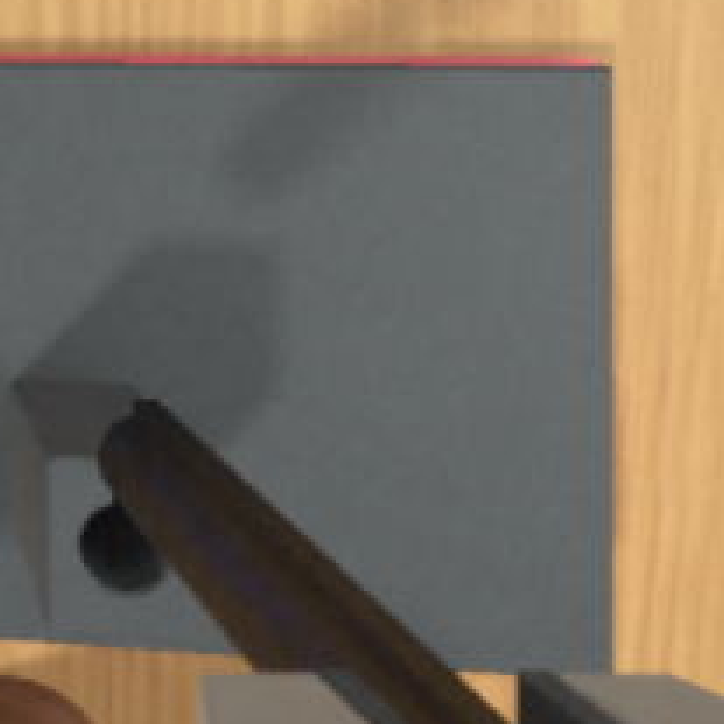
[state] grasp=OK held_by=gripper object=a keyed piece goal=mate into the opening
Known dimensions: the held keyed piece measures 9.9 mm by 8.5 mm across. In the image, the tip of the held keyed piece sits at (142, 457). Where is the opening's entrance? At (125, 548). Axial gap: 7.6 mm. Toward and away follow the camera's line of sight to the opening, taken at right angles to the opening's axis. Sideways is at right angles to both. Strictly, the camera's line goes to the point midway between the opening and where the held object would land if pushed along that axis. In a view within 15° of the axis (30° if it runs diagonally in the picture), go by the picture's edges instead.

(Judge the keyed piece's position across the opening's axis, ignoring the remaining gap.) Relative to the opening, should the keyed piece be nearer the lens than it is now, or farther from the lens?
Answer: Farther
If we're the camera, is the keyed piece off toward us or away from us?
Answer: toward us
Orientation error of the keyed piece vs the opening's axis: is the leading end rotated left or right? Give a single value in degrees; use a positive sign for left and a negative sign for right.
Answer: +4.2
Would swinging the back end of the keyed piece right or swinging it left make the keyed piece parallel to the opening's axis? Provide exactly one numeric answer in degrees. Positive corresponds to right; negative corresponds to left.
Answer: -4.2
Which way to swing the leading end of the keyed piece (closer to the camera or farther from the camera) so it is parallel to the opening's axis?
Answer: Farther
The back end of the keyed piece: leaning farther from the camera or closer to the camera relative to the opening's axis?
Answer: Farther
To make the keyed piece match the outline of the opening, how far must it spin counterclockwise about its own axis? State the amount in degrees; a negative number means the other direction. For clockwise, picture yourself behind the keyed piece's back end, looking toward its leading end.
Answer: 0.0
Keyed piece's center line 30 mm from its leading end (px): (293, 620)
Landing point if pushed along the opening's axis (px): (123, 429)
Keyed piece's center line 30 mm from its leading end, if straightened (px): (253, 618)
